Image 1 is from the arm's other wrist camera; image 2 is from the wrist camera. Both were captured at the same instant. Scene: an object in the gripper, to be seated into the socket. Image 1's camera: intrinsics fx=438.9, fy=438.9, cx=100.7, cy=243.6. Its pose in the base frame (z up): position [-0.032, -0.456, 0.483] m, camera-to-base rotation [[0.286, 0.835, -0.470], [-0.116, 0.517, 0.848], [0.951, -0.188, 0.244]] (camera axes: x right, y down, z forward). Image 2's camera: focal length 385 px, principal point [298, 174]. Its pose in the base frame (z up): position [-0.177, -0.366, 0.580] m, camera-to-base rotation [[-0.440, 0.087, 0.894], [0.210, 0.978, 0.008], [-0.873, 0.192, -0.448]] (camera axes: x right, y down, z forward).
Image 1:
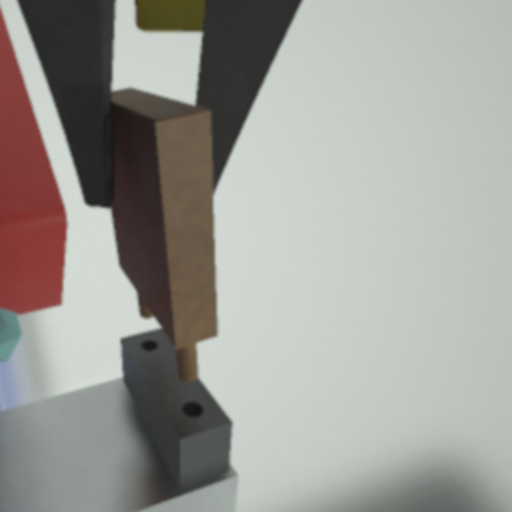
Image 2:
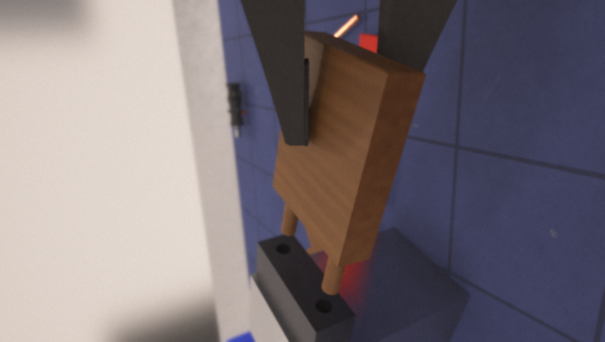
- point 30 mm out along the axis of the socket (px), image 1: [168, 285]
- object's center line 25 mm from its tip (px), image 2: [320, 194]
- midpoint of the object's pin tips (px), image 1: [166, 342]
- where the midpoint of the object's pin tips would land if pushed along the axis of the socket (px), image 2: [304, 279]
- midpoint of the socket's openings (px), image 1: [168, 374]
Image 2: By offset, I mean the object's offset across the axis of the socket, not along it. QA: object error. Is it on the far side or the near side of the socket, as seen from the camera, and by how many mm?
Near side, 1.9 mm
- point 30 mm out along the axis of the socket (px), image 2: [310, 205]
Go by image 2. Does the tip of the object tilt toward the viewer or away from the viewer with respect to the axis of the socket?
toward
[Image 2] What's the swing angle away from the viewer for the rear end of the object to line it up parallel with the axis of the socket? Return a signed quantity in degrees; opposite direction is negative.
-3.6
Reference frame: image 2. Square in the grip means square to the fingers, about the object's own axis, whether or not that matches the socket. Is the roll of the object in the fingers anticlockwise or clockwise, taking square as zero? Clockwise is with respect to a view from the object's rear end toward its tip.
anticlockwise
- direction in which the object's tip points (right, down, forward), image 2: [-0.15, 0.87, 0.47]
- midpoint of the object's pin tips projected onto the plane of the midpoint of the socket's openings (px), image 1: [166, 369]
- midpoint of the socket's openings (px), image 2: [302, 275]
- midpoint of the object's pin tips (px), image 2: [307, 258]
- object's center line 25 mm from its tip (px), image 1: [158, 267]
